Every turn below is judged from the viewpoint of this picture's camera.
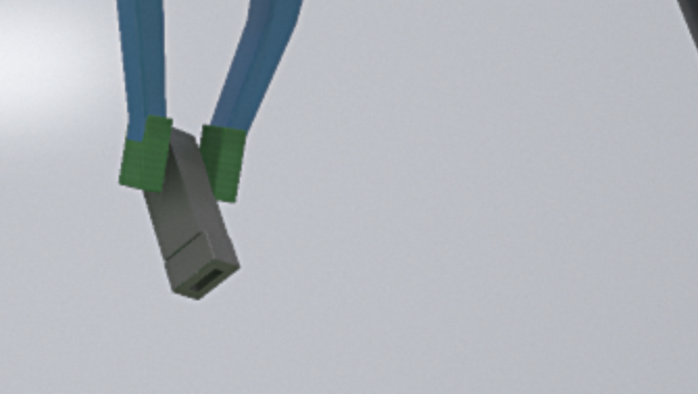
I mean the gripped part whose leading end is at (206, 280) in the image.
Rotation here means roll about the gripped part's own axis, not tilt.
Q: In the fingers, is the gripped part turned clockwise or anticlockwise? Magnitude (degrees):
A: clockwise, 19°
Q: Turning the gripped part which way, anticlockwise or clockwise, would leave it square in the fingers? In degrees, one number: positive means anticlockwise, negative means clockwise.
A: 19
